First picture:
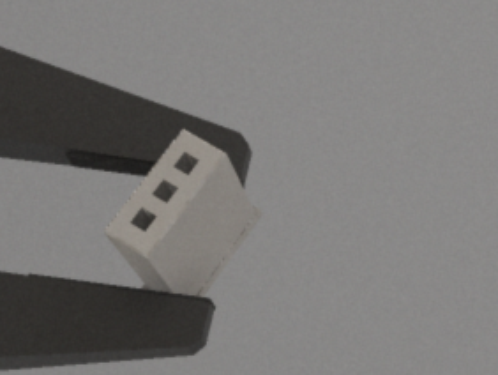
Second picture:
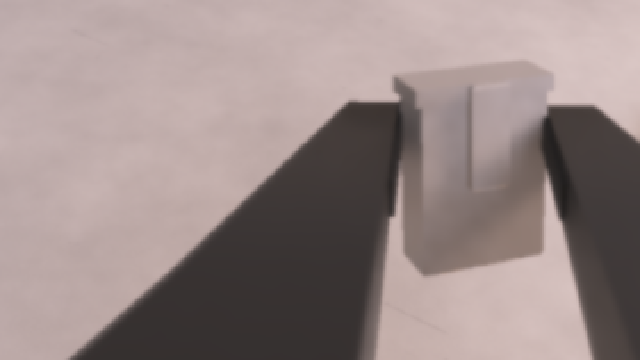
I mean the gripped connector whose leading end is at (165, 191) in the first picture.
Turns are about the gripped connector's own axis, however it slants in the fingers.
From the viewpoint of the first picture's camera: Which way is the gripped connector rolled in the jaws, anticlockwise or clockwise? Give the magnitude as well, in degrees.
23° clockwise
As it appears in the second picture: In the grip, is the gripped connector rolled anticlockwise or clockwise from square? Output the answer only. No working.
anticlockwise
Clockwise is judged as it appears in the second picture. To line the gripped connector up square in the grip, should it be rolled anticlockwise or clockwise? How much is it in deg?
23° clockwise
